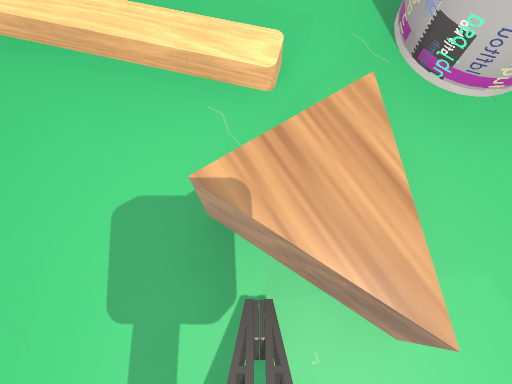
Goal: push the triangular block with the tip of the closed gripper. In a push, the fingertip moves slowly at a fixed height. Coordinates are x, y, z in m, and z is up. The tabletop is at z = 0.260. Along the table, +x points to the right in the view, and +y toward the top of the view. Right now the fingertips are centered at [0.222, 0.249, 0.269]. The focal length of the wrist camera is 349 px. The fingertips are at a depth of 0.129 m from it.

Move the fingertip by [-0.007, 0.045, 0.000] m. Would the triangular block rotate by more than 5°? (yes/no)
yes

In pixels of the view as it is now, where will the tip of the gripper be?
[240, 195]

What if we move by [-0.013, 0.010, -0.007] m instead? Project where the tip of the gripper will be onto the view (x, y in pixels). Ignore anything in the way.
[226, 283]

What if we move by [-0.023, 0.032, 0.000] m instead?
[202, 226]

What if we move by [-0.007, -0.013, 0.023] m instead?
[234, 354]

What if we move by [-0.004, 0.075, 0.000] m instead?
[249, 131]

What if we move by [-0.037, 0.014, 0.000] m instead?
[163, 270]

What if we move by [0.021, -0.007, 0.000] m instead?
[315, 331]

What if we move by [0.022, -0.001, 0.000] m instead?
[317, 312]
